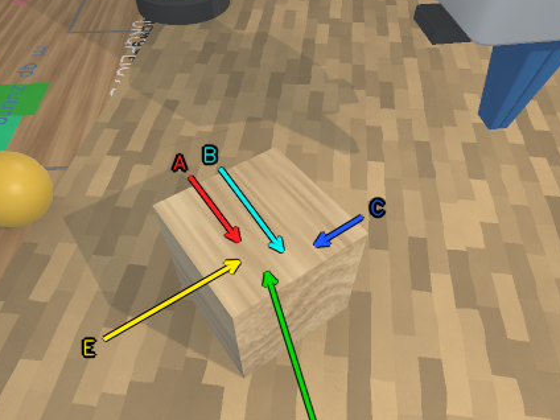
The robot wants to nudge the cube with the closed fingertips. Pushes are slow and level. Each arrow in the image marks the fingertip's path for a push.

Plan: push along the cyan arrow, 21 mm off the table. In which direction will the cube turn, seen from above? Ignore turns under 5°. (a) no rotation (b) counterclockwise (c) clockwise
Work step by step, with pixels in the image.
The push goes from [220, 169] to [281, 250].
In the image, it goes mostly down.
The center of mass is at [260, 261]. Projected to the push's height, it's at [260, 272].
The push's line passes right of the center of mass.
Pushing down, right of the center of mass, turns it clockwise.
Answer: c
